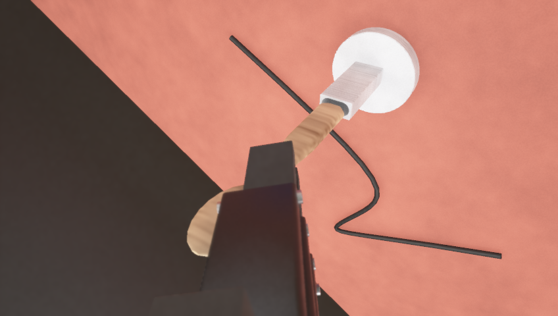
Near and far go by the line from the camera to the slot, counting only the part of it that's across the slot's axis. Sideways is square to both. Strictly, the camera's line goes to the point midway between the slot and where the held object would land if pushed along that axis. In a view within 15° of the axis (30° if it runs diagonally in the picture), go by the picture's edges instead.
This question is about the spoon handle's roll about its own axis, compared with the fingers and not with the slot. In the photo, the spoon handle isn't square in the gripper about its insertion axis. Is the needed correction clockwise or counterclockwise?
Counterclockwise
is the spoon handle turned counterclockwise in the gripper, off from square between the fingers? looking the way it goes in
no
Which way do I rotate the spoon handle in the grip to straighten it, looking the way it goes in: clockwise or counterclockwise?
counterclockwise
